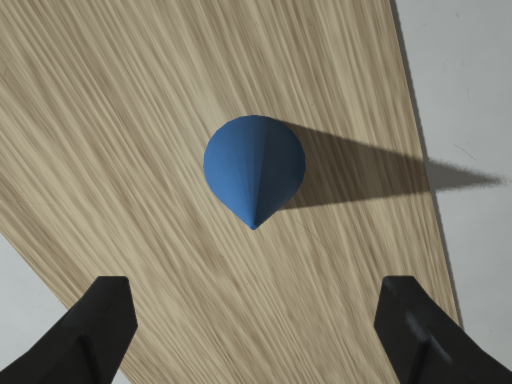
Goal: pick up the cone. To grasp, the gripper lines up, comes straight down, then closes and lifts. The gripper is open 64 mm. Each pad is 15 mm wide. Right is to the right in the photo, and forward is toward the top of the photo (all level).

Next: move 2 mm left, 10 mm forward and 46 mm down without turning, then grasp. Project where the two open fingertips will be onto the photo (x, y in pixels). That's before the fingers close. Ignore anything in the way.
(170, 197) and (331, 197)

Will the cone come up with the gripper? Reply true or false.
true
